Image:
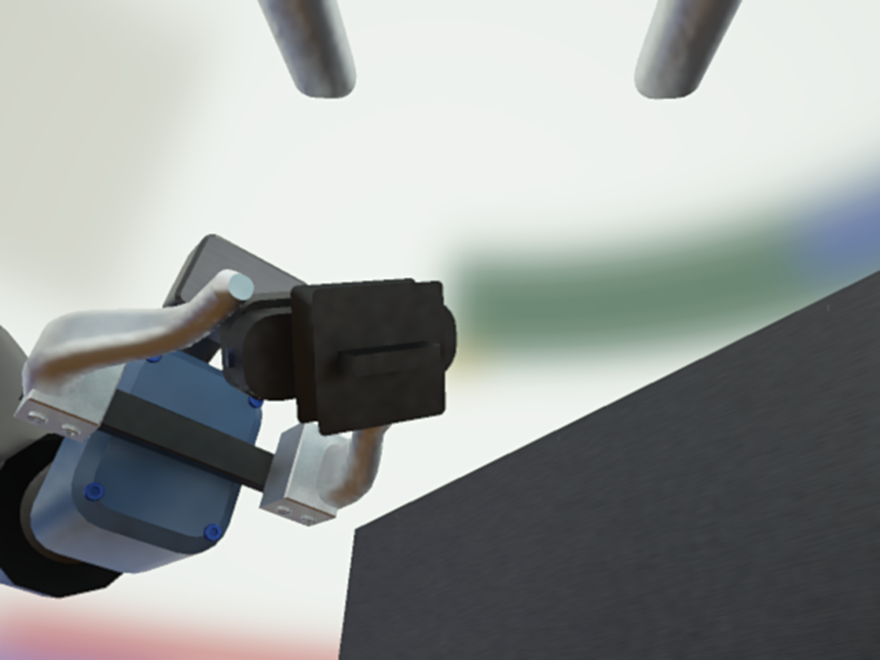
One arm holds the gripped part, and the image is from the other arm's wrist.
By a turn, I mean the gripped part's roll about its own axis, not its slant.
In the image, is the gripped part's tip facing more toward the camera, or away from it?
toward

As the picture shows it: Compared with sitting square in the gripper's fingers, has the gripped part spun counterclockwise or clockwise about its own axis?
counterclockwise

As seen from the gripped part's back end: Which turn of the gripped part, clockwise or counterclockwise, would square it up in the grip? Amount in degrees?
counterclockwise, 31°
